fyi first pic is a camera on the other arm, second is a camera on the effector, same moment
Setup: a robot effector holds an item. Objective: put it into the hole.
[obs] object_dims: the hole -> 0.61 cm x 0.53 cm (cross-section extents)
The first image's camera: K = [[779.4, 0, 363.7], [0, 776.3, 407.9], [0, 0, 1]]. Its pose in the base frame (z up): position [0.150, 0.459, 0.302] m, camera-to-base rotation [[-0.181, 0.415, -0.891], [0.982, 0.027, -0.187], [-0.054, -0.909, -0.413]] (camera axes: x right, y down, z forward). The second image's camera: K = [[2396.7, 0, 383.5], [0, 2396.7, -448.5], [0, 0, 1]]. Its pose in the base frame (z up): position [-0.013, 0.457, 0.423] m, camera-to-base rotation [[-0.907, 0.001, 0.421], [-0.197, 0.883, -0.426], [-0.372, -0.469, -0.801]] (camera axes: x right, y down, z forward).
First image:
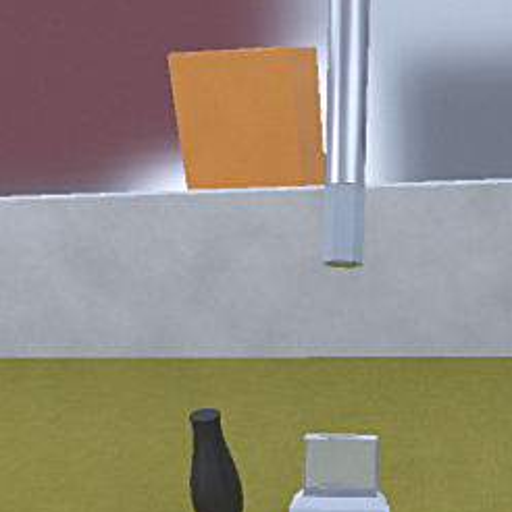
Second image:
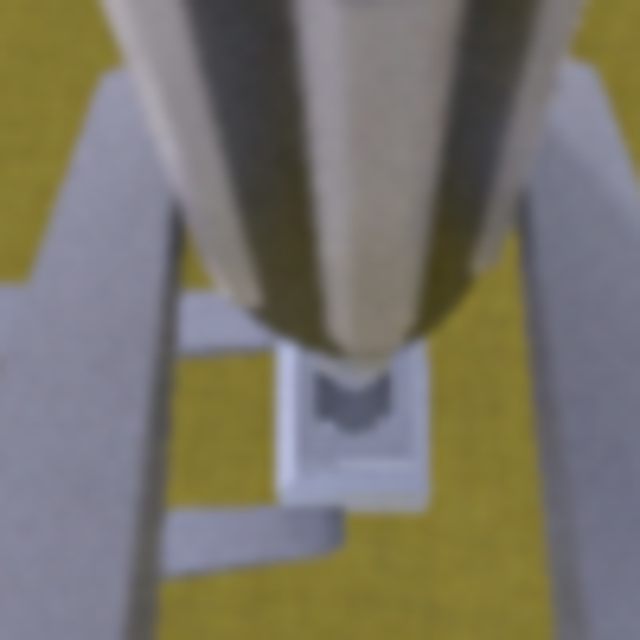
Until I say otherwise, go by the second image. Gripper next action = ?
It's lined up and straight, so push it straight in.
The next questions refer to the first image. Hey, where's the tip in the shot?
(342, 265)
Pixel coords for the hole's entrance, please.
(341, 436)
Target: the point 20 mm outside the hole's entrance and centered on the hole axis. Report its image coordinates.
(344, 281)
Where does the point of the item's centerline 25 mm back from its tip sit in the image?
(347, 69)
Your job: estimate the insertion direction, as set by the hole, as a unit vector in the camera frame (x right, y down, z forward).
[-0.02, 1.00, 0.03]
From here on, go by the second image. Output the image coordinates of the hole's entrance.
(352, 393)
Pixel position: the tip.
(354, 350)
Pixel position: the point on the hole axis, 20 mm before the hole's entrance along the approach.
(352, 358)
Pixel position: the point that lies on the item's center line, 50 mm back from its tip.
(351, 209)
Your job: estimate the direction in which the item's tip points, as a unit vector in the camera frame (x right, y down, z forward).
[-0.01, 0.43, 0.90]
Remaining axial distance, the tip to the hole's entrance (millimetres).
22 mm
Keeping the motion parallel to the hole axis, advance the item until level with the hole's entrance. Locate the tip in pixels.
(354, 390)
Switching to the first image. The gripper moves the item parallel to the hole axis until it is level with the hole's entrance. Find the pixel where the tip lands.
(339, 436)
